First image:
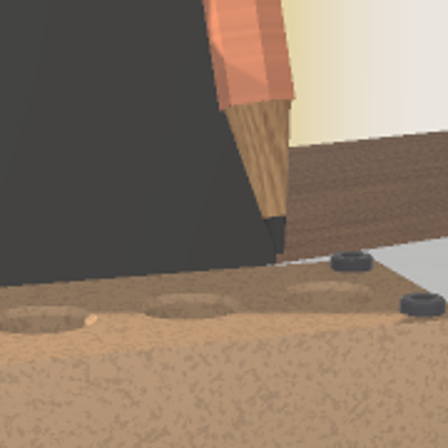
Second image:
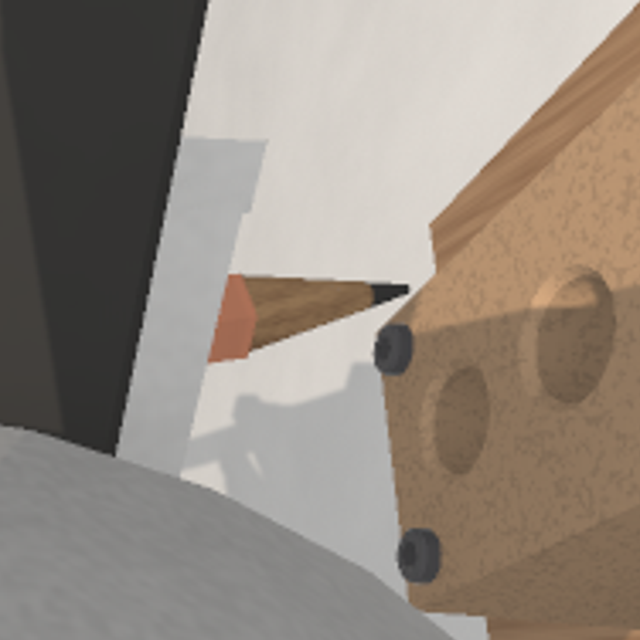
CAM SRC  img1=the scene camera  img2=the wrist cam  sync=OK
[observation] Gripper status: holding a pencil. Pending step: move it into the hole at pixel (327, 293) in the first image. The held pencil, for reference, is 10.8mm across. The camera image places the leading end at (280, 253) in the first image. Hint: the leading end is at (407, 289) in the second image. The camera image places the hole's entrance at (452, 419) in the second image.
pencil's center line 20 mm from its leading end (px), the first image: (258, 112)
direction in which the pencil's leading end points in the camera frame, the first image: [0.14, 0.99, 0.06]
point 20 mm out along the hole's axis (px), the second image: (280, 407)
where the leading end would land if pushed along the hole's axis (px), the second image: (493, 294)
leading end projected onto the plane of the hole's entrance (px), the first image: (280, 318)

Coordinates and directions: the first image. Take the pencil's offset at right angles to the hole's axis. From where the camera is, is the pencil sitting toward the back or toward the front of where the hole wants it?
front

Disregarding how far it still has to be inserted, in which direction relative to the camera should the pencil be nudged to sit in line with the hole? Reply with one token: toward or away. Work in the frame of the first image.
away

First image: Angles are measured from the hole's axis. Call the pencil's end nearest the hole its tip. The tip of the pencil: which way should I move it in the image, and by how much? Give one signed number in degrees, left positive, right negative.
8°

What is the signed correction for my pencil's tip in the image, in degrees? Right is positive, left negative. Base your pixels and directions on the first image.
-8°

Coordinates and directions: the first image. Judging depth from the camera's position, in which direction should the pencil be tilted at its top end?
Toward the camera's position

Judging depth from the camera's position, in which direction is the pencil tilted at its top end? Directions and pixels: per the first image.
Away from the camera's position
